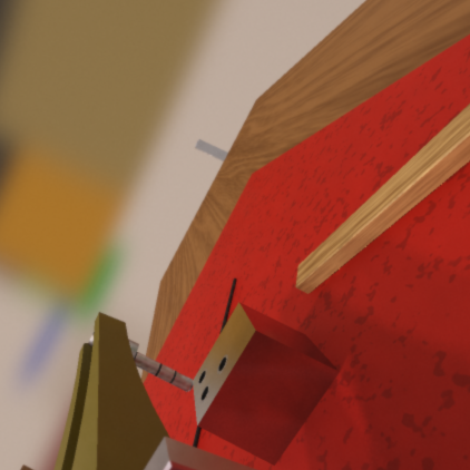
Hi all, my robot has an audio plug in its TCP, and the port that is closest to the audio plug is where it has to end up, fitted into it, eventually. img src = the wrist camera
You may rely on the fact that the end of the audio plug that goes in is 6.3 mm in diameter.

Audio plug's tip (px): (191, 386)
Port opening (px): (204, 393)
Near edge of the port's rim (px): (207, 394)
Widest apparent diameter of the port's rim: 15 px
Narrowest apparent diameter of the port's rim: 4 px
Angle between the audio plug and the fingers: 102.0°
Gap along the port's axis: 7.0 mm
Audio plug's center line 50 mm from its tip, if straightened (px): (94, 337)
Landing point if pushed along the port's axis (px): (205, 393)

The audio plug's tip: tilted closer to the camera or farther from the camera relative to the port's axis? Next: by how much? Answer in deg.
Farther, 0.1°

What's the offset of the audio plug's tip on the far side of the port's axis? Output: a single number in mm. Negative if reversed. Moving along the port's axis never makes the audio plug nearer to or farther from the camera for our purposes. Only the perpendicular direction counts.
-0.1
